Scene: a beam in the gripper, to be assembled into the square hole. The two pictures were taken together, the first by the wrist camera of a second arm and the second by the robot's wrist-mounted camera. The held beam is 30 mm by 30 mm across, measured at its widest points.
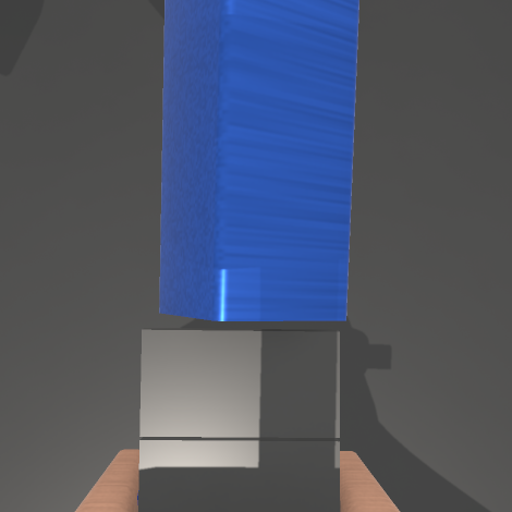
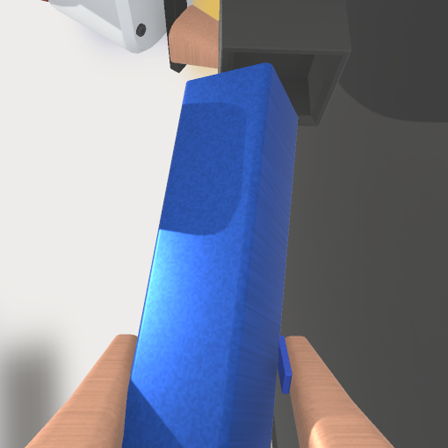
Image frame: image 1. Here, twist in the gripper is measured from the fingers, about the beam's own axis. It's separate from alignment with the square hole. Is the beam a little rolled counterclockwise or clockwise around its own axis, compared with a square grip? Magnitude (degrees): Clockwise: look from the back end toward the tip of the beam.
28 degrees counterclockwise
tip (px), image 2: (243, 101)
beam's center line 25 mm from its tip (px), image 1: (252, 196)
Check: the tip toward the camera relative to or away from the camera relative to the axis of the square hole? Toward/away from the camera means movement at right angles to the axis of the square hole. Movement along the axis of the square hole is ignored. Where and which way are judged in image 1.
toward
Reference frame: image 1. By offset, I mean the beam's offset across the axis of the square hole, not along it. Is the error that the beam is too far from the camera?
No
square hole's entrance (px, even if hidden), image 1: (239, 333)
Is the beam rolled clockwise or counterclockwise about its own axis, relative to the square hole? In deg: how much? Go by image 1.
28 degrees counterclockwise
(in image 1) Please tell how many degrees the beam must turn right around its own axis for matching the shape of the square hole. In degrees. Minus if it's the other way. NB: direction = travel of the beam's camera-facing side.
-28
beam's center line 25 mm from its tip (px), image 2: (235, 166)
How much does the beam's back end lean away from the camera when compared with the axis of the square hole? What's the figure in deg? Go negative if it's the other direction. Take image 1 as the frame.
-7
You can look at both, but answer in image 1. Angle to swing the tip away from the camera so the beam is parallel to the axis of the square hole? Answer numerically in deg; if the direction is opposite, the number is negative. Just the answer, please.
-7
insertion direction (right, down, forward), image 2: [0.01, -0.94, 0.35]
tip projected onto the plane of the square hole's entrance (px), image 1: (248, 330)
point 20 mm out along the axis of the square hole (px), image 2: (279, 142)
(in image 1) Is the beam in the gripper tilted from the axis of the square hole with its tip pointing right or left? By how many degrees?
1 degree left
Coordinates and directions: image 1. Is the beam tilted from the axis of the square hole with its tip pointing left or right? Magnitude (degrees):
1 degree left
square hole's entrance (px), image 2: (276, 91)
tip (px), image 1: (248, 316)
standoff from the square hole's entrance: 3 mm
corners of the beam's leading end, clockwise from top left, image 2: (183, 81), (270, 61), (299, 120), (223, 132)
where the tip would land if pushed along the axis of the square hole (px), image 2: (243, 94)
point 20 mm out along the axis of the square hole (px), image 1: (240, 247)
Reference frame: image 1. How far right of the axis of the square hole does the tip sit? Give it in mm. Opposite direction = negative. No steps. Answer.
2
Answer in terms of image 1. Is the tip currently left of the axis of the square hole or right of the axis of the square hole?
right
